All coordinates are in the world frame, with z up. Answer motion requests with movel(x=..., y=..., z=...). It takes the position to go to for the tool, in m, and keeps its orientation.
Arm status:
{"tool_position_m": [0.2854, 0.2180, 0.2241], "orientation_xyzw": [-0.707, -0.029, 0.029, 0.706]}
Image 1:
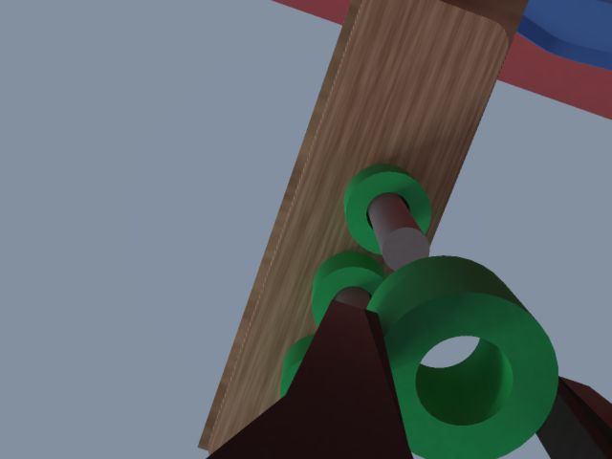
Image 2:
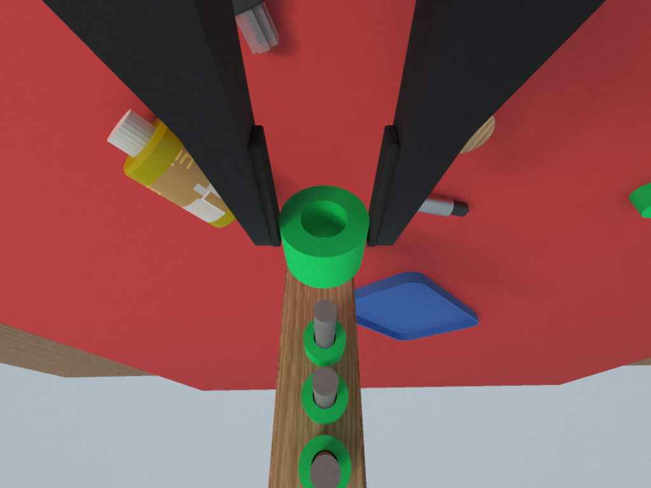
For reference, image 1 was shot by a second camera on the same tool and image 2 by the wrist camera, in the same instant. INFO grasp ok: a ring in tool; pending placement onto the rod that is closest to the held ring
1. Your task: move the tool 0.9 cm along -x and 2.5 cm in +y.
movel(x=0.2764, y=0.2430, z=0.2241)
